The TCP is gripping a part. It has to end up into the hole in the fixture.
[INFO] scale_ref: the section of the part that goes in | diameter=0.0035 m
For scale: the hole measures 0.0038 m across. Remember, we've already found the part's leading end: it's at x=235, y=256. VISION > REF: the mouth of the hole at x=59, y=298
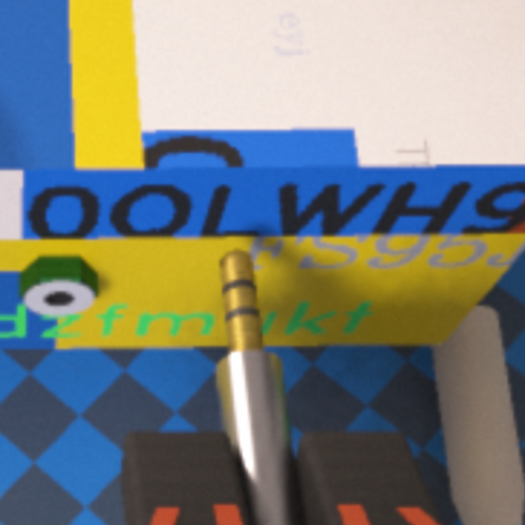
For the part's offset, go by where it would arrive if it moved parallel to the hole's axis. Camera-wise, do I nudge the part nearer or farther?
farther
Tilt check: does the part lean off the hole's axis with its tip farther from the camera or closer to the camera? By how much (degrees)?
6.9° farther
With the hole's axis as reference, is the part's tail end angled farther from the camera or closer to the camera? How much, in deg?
6.9° closer
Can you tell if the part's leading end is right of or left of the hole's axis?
right
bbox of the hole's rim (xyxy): [43, 291, 74, 306]
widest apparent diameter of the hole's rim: 31 px
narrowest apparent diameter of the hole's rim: 15 px
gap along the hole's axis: 2.7 mm
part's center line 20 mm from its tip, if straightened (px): x=252, y=429
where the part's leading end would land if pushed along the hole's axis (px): x=233, y=235
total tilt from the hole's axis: 6.9°
